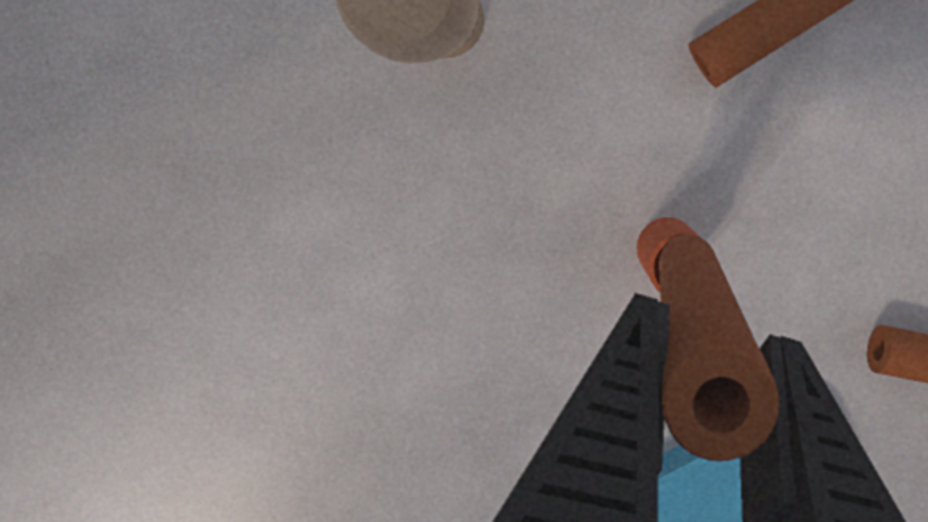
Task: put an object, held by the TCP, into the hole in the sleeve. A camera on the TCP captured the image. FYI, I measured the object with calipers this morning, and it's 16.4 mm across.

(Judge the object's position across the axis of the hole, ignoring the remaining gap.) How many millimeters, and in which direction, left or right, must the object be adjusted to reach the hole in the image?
0.9 mm, left
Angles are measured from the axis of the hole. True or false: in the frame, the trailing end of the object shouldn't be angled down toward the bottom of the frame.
False
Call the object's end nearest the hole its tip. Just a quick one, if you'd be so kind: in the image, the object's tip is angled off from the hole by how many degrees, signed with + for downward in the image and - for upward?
+4°
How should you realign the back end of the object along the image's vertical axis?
Tilt it down
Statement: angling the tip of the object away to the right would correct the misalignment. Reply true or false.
false
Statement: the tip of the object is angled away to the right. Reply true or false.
true
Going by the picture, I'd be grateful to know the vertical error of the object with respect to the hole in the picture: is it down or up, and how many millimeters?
Up, 2.1 mm
